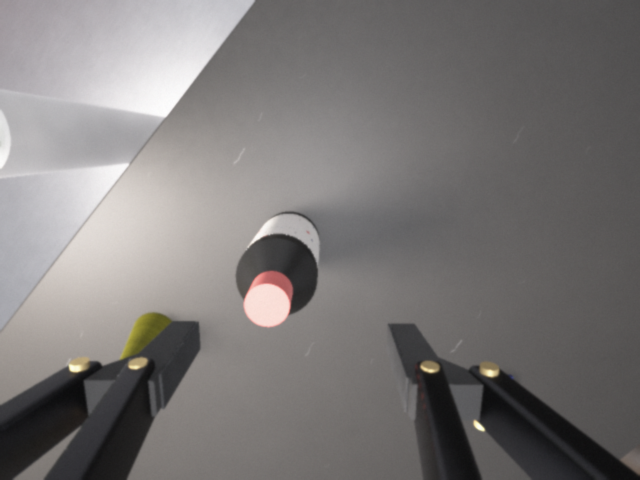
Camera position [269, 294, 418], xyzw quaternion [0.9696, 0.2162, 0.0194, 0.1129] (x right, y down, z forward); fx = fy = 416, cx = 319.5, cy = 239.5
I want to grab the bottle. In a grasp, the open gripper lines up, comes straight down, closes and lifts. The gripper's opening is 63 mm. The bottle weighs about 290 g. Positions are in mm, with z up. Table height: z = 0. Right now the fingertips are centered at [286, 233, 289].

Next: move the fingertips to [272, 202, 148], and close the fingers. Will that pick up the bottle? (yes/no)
no

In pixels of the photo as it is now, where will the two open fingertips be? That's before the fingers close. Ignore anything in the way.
[224, 270] and [317, 271]

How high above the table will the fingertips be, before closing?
148 mm
